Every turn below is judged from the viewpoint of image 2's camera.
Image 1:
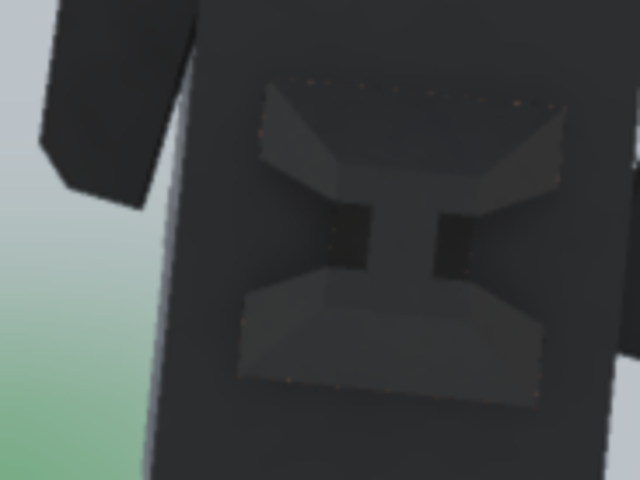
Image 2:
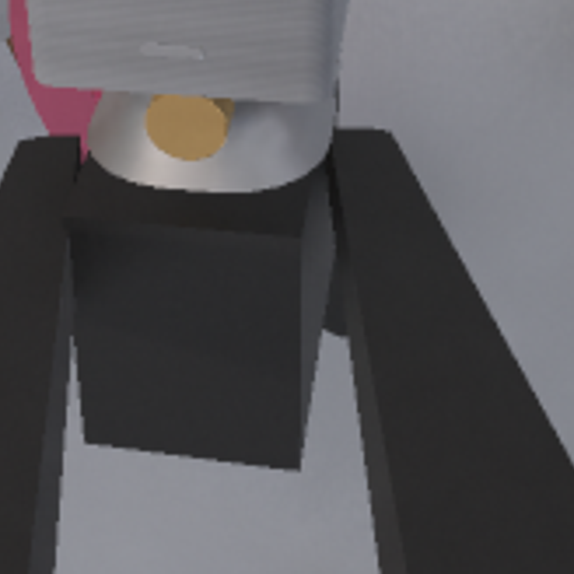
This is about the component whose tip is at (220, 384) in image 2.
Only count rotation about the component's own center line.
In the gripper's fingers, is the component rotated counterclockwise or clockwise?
Clockwise
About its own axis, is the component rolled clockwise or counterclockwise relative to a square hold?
Clockwise
